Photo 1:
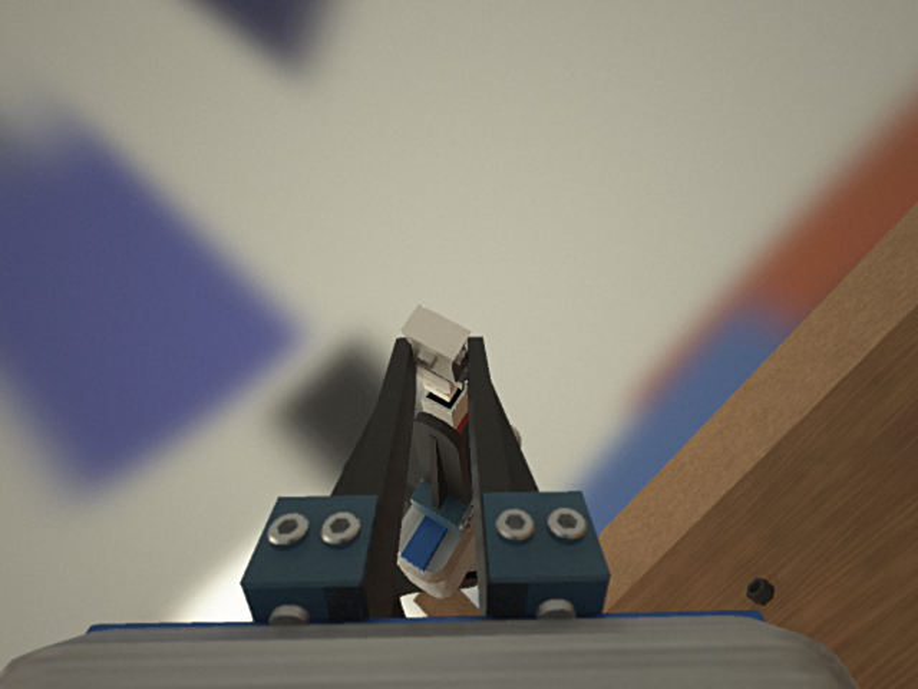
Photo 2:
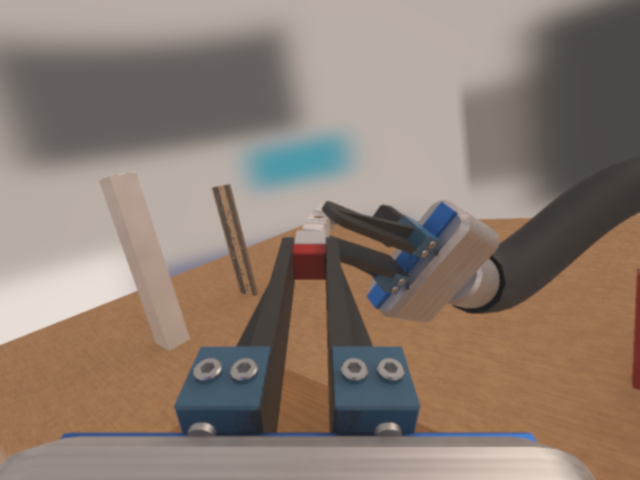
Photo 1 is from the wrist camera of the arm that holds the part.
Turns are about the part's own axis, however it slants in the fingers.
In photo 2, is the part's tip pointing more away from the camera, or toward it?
toward
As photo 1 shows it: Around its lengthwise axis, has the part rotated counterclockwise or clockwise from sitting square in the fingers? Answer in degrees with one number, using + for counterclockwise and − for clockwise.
-31
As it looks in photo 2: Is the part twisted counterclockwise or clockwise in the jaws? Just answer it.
counterclockwise
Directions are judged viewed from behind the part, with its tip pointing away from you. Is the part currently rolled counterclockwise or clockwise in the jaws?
clockwise
